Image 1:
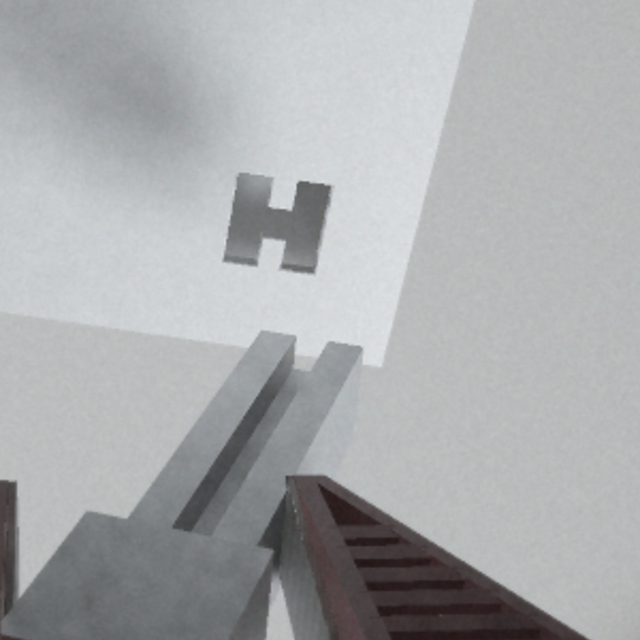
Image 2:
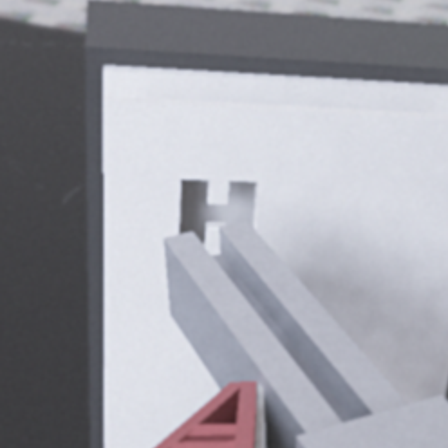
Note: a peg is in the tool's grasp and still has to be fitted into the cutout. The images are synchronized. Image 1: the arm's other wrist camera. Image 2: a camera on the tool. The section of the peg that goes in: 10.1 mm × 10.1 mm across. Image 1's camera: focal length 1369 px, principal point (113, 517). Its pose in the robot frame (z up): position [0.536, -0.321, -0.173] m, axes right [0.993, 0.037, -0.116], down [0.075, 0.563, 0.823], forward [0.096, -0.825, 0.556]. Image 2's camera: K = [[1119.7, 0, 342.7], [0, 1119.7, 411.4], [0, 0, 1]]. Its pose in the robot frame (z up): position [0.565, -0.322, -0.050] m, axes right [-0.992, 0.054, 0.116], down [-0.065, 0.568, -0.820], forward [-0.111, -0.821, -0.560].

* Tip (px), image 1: (307, 385)
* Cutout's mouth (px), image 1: (276, 224)
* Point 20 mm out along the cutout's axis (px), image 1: (279, 298)
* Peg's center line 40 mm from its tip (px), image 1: (178, 603)
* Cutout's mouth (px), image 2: (217, 216)
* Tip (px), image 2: (208, 268)
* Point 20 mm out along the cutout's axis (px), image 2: (231, 286)
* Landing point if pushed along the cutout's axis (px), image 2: (192, 176)
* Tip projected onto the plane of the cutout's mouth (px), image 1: (299, 276)

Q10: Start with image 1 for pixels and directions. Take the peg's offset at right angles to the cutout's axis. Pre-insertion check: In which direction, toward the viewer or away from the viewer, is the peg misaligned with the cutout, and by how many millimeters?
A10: Away from the viewer, 6.5 mm

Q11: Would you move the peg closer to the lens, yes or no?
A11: Yes

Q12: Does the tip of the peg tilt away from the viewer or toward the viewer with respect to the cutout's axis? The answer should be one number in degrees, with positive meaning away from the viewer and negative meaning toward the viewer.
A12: 4.1

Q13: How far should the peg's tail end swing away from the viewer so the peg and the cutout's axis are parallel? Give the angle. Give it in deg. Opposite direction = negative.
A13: 4.1

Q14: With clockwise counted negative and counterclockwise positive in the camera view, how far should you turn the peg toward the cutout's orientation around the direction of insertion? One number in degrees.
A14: -6.2°

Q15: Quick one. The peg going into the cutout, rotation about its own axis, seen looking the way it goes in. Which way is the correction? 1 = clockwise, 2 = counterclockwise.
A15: 1

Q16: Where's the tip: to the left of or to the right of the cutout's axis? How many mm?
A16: Right, 2.3 mm

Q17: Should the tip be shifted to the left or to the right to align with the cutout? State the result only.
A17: Left
